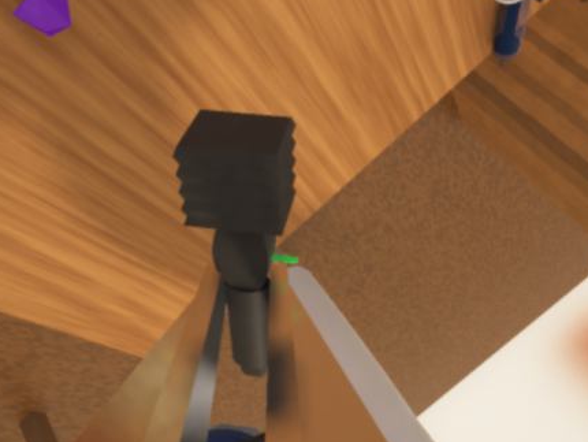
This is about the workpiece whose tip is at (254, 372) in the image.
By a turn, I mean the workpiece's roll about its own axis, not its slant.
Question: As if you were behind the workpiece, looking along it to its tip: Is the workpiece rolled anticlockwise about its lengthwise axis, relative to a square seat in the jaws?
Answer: no
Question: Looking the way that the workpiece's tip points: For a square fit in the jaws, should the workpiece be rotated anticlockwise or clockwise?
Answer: anticlockwise
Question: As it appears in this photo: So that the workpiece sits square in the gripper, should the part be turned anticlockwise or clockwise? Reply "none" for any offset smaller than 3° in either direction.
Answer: anticlockwise
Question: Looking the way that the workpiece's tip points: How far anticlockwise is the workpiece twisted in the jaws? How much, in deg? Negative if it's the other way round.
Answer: -11.5
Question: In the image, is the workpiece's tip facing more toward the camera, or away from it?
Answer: away
